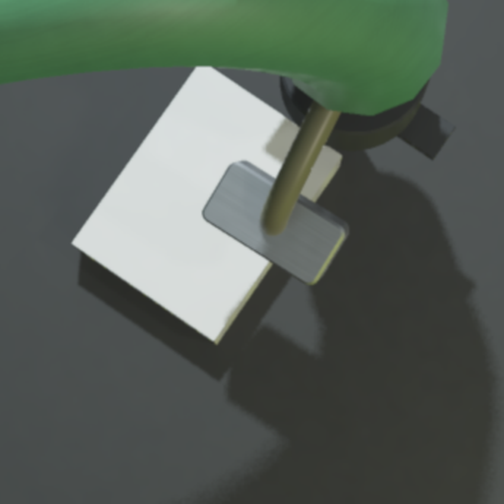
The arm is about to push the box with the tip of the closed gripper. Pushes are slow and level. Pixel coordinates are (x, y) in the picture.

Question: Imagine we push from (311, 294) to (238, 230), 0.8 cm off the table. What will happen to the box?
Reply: It slides along with almost no turn.
